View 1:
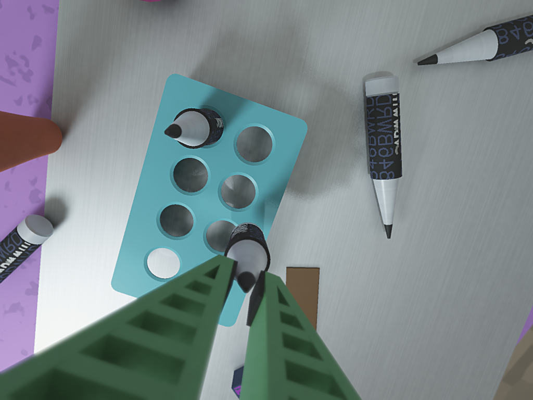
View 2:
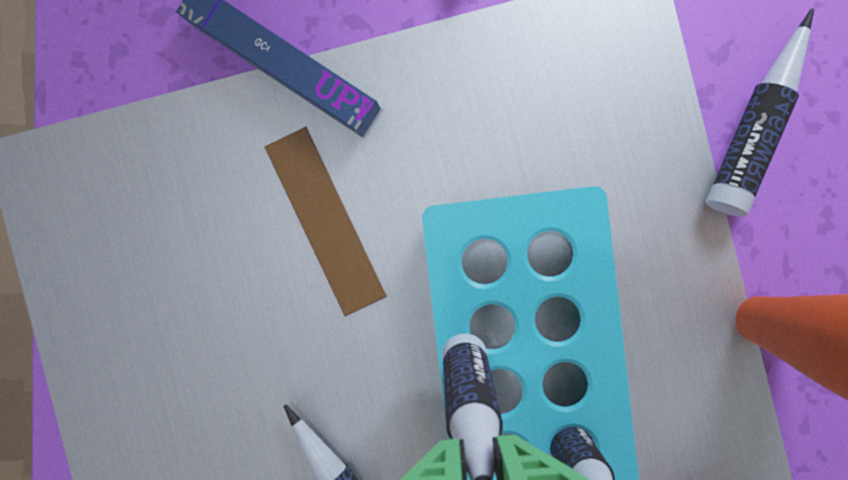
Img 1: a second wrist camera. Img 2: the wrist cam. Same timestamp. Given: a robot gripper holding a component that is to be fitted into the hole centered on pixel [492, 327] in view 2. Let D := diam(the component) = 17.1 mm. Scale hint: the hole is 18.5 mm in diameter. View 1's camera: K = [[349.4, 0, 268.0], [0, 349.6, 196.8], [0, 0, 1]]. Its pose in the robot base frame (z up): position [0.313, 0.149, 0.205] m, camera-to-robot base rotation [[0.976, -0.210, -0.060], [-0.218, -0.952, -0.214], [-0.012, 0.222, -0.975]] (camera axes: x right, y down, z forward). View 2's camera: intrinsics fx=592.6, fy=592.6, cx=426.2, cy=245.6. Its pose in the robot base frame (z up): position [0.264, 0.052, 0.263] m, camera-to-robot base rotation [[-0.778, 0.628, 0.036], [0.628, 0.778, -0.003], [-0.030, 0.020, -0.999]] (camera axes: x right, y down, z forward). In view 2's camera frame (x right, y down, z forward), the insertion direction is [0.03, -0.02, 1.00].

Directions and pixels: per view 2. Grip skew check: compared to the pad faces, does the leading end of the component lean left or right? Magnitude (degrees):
0°
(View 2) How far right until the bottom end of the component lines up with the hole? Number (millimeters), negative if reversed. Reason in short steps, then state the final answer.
Leading end at (464, 353), hole at (492, 327)
Gap along the axis ≈ 9.8 mm
Pushed straight in, it lands at (463, 348)
Its miss has a component of 28.8 px left
Scale that way ≈ 2.5 px/mm
Offset = 28.8 / 2.5 = 11.5 mm
Answer: 11.5
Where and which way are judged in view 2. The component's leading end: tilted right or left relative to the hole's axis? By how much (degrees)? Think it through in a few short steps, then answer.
Leading end at (464, 353)
50 mm back along its center line: (473, 419)
If it were straight, that would be at (469, 387)
The difference has a component of 4.2 px right
At about 3.32 px/mm, that's 4.2 / 3.32 = 1.3 mm
Its tail end leans asin(1.3 / 50) = 1° that way, so its leading end points left
Answer: 1° left
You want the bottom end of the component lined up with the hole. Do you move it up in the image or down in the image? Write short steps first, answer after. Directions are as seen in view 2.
Leading end at (464, 353), hole at (492, 327)
Gap along the axis ≈ 9.8 mm
Pushed straight in, it lands at (463, 348)
Its miss has a component of 21.7 px down in the image
Scale that way ≈ 2.48 px/mm
Offset = 21.7 / 2.48 = 8.8 mm
Answer: up
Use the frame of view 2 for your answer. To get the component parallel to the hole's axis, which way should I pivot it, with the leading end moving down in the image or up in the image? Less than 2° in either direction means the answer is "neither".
down
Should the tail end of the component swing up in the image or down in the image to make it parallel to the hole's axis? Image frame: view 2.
up
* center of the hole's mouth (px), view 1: (222, 237)
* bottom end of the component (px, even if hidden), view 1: (247, 238)
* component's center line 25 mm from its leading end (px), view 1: (247, 246)
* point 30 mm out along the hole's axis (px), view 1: (213, 258)
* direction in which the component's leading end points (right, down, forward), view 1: [-0.06, -0.03, 1.00]
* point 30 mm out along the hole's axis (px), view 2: (499, 340)
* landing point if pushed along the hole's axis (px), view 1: (248, 232)
